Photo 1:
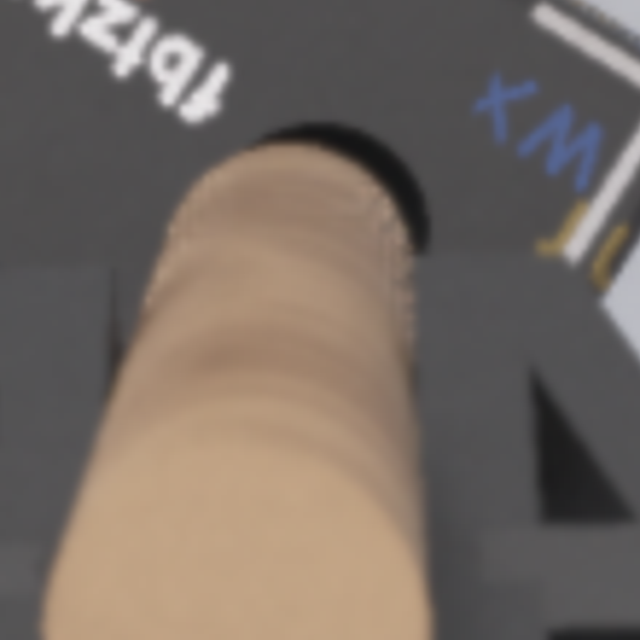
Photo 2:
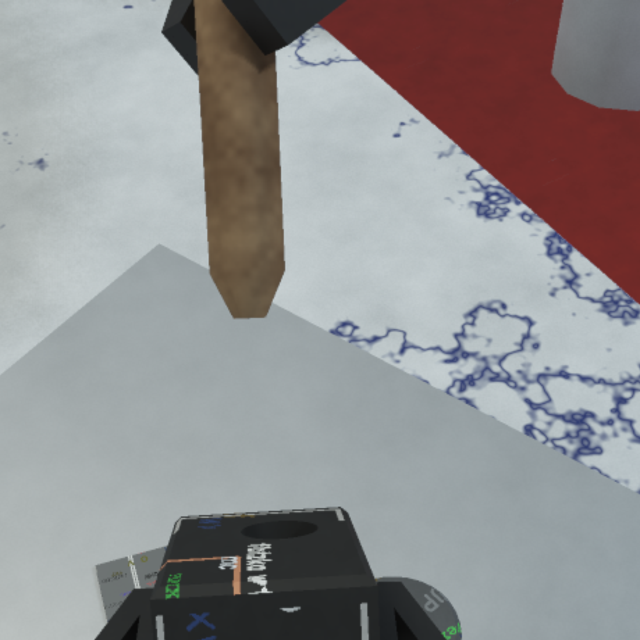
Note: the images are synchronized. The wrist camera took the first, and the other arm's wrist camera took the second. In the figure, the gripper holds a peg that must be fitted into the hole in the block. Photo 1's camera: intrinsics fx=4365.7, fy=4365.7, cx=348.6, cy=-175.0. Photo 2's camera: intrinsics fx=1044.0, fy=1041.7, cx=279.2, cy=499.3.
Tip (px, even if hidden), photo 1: (289, 246)
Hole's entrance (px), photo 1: (319, 233)
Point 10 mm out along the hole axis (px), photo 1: (310, 259)
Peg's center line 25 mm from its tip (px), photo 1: (274, 356)
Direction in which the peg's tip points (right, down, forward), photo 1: [0.01, -0.05, 1.00]
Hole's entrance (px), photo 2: (279, 529)
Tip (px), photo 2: (249, 318)
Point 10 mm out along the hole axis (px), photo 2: (275, 454)
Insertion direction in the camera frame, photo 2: [0.06, 0.98, 0.21]
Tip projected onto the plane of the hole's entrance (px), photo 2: (262, 533)
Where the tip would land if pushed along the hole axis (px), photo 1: (317, 175)

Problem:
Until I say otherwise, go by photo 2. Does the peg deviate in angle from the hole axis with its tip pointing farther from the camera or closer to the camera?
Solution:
Closer

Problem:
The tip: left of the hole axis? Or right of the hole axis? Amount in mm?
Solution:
2.2 mm left

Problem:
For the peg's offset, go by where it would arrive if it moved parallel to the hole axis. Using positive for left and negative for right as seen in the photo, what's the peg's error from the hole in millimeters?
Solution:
+2.2 mm

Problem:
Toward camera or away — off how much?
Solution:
1.5 mm toward the camera.

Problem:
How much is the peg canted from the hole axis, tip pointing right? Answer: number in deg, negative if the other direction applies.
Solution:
-0.6

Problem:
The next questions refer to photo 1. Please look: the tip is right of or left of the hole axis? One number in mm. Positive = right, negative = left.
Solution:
-0.1
